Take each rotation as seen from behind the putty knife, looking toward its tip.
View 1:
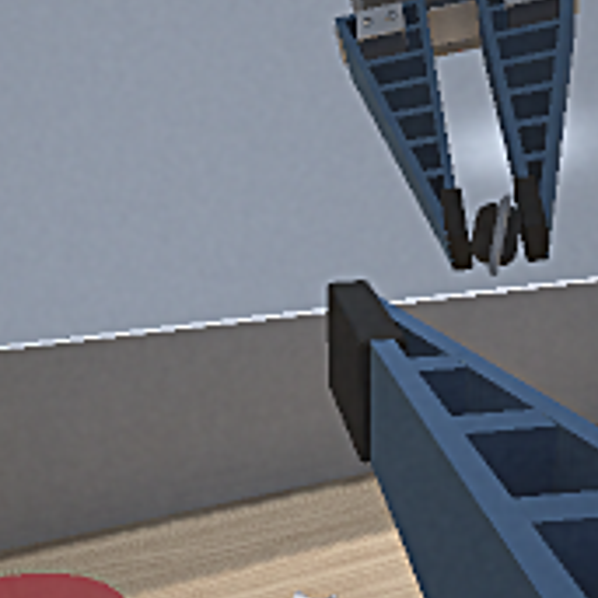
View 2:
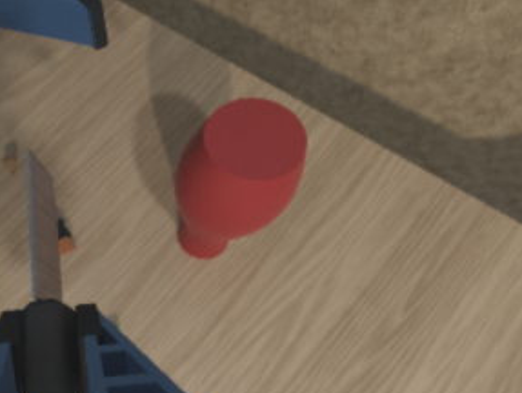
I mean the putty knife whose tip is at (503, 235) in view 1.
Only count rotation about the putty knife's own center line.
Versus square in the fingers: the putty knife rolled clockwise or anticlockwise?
anticlockwise

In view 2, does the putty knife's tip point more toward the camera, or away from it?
away

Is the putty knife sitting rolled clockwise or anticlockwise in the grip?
anticlockwise
